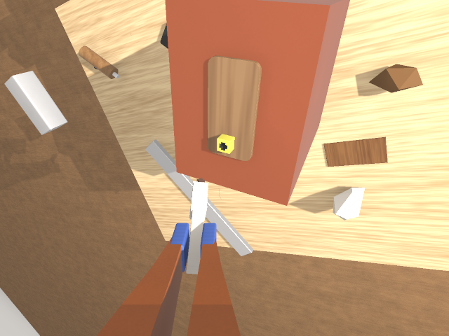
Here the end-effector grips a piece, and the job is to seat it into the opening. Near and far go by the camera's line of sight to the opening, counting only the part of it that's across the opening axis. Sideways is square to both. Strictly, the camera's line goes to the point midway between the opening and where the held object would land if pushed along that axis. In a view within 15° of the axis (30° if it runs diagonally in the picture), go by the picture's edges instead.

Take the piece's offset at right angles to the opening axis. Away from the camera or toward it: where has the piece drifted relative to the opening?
Away from it
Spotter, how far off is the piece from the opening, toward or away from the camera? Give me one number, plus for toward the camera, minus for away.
-16 mm
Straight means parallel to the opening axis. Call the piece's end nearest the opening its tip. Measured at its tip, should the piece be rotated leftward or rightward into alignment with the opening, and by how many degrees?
Rightward, 26°
